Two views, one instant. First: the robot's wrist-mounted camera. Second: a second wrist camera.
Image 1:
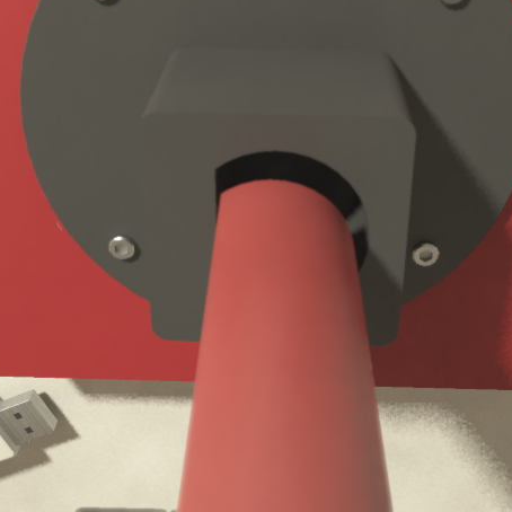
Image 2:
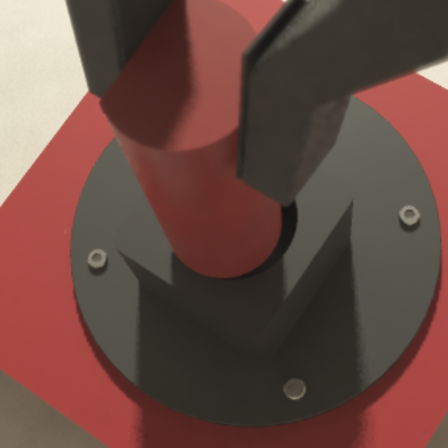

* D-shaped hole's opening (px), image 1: (275, 236)
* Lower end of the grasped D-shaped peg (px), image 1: (270, 254)
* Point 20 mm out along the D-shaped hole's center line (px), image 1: (270, 308)
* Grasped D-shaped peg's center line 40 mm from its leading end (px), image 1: (266, 432)
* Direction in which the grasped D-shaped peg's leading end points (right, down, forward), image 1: [0.01, -0.45, 0.89]
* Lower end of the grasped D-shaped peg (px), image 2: (223, 222)
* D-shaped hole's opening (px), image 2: (232, 217)
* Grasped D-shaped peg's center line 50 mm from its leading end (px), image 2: (199, 139)
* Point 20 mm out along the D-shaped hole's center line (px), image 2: (223, 186)
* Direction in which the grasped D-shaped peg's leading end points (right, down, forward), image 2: [0.10, 0.28, 0.96]
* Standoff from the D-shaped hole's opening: 1.4 mm
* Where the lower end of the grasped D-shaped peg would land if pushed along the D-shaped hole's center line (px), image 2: (224, 223)
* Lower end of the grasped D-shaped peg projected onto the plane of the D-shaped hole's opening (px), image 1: (271, 249)
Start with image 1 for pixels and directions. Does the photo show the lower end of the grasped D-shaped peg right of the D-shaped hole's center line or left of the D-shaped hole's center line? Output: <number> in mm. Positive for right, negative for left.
-0.5
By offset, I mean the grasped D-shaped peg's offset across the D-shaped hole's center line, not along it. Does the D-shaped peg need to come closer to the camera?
Yes.
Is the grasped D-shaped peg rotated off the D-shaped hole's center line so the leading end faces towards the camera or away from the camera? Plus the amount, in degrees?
Towards, 1°
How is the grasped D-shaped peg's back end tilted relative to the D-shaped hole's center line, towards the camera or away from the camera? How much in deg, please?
Away, 1°
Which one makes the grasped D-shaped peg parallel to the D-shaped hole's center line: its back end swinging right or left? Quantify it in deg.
Left, 1°
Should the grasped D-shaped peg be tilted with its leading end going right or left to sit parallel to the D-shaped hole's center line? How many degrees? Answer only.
Right, 1°
